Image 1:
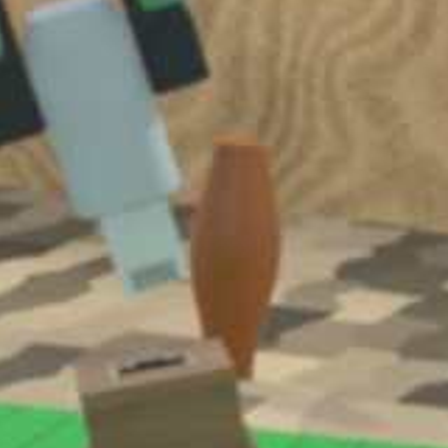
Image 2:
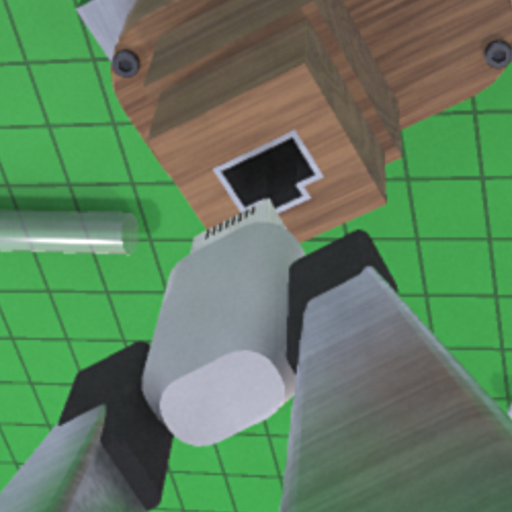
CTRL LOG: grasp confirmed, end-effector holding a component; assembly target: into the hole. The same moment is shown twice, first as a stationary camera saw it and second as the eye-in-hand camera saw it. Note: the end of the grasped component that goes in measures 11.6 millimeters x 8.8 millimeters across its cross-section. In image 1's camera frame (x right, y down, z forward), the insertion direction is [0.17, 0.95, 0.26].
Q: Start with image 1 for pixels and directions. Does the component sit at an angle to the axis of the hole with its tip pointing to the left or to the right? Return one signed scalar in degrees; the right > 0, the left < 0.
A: +7

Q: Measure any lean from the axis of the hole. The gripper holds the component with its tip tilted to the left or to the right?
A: The tip is tilted to the right.

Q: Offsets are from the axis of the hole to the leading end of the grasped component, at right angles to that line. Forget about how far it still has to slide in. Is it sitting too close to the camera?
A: No

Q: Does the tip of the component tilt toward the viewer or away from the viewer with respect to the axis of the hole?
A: Away

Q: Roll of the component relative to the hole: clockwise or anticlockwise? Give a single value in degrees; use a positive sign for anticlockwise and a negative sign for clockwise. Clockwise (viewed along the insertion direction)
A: 0

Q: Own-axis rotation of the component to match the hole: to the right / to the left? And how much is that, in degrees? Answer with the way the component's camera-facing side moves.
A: 0°
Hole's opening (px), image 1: [151, 366]
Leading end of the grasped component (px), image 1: [155, 280]
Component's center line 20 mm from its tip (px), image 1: [119, 171]
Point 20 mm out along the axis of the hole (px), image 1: [129, 250]
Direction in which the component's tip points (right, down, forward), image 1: [0.26, 0.86, 0.43]
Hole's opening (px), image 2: [268, 173]
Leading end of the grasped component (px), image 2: [243, 237]
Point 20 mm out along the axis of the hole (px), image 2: [259, 246]
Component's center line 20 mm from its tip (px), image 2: [236, 291]
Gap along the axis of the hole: 14 mm
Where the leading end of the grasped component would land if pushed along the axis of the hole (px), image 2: [250, 187]
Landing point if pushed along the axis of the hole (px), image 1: [171, 361]
